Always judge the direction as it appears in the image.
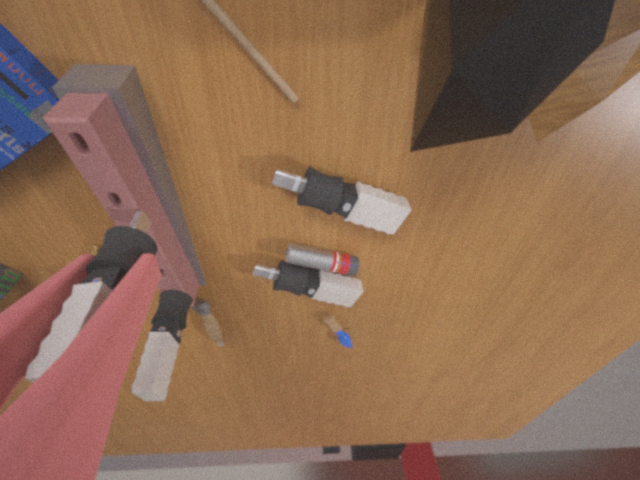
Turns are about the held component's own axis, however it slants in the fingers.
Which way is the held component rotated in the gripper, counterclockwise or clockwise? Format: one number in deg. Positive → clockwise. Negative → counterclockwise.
-10.1
